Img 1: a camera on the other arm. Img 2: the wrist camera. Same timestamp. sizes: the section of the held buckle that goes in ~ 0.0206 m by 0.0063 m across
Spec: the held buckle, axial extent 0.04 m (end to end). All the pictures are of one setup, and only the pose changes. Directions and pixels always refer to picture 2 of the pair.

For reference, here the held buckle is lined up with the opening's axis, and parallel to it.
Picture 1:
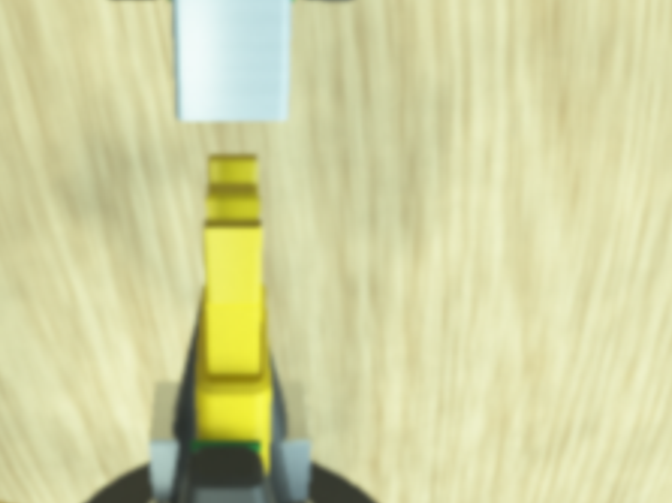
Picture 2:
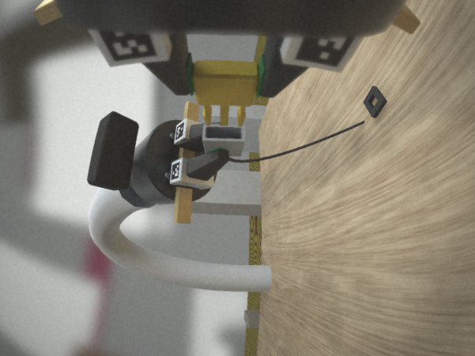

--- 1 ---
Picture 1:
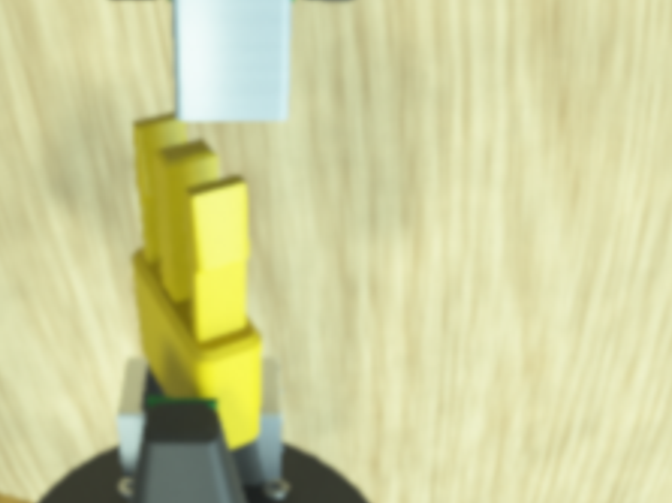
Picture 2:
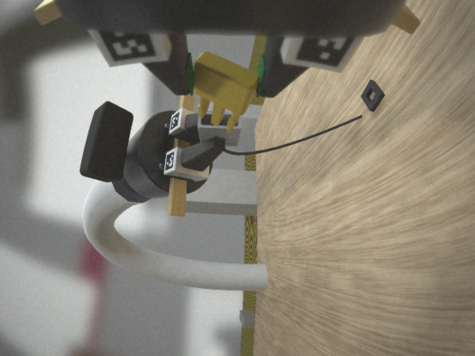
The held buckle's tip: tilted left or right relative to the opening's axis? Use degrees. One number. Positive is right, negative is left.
-5.3

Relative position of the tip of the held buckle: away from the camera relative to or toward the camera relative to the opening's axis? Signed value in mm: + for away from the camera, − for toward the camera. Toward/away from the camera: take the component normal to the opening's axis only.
-5.3

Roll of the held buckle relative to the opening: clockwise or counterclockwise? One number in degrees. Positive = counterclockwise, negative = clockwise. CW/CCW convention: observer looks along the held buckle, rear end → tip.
-26.2

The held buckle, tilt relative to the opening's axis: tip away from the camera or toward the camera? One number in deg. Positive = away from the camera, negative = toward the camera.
0.0
